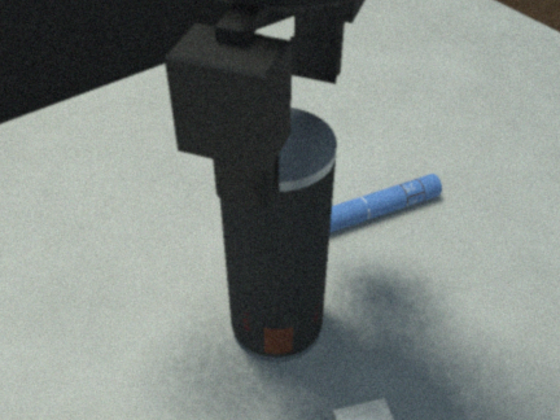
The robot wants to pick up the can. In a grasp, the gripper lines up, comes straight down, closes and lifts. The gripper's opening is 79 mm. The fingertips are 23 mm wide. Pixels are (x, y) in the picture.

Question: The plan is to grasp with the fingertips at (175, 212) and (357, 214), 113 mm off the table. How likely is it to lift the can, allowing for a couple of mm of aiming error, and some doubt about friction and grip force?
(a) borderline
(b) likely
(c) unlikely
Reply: a
